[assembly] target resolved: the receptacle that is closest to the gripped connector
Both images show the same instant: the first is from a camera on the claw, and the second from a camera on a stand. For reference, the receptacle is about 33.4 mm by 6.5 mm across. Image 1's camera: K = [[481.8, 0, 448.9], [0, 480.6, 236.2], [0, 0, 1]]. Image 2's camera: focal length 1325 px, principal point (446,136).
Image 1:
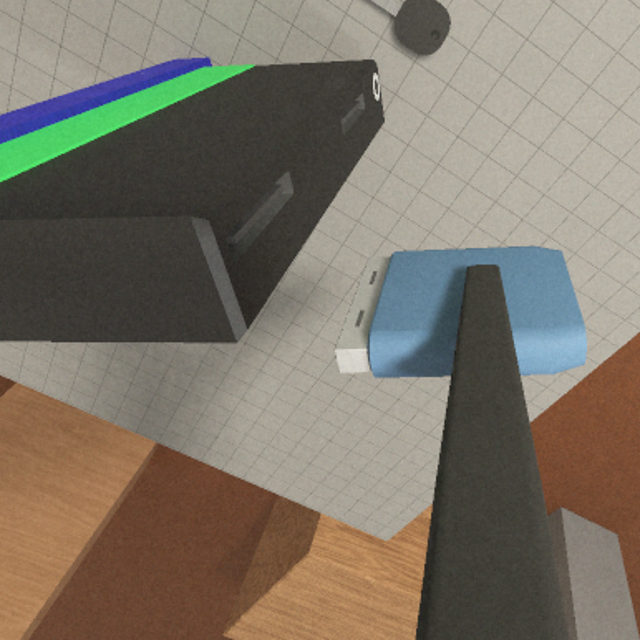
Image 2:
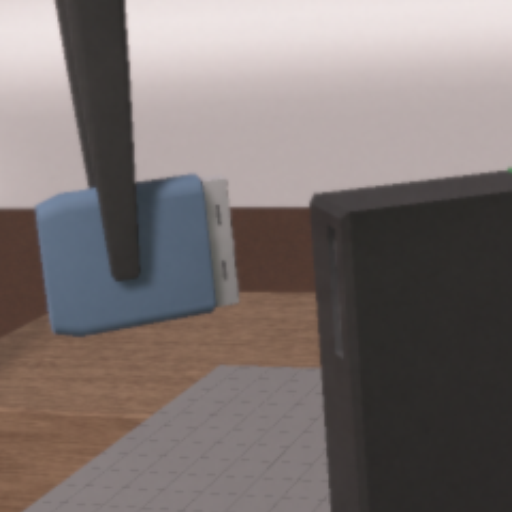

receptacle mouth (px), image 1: (264,211)
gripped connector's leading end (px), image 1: (355,308)
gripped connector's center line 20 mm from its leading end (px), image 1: (447,305)
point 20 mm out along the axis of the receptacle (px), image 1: (350,209)
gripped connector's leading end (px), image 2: (230,238)
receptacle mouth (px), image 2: (335,291)
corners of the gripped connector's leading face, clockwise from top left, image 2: (221,174), (226,177), (239,303), (234,297)
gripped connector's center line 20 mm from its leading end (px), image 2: (152,251)
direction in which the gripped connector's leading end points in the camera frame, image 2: [0.92, -0.13, 0.38]
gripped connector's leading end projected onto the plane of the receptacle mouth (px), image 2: (311,228)
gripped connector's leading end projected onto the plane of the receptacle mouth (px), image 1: (260,308)

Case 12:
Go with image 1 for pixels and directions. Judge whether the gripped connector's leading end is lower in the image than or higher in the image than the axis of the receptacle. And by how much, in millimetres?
21.8 mm lower

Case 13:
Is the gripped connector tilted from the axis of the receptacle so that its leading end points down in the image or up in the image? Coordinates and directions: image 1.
down

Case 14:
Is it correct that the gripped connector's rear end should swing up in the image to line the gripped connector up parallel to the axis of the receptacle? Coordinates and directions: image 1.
no

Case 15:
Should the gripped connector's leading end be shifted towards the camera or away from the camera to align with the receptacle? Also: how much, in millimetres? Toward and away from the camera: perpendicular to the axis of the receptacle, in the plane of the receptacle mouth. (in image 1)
1.9 mm away
